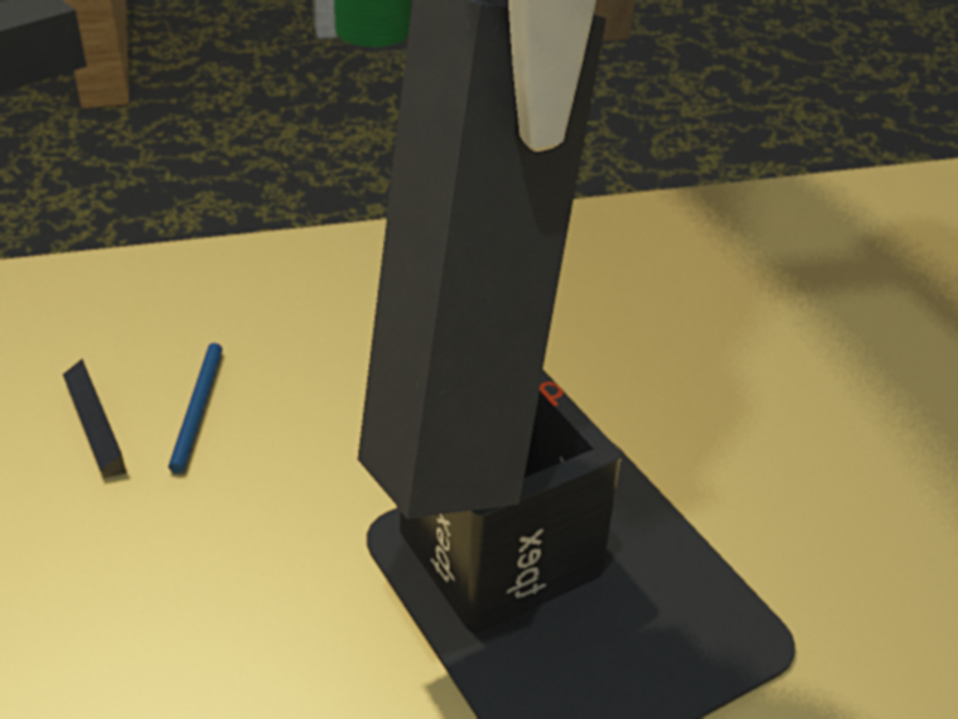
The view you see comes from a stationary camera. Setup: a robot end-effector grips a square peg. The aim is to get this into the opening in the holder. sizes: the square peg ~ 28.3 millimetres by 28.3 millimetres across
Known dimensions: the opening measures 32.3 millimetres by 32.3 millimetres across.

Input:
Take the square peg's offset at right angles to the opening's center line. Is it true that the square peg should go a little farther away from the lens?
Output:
Yes

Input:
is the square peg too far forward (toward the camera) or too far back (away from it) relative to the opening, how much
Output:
too far forward, 31.0 mm

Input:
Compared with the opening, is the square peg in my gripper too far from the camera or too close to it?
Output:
It's too close to the camera.

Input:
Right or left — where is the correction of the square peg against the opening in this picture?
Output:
Right

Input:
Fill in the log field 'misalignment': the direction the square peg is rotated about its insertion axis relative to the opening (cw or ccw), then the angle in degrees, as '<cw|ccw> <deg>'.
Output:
cw 4

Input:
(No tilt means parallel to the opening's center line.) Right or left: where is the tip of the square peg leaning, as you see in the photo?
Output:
left

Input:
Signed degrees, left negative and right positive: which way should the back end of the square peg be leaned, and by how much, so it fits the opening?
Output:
-6°

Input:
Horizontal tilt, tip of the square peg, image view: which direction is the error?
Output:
Left

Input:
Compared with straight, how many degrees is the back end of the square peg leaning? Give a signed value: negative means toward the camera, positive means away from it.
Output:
+19°
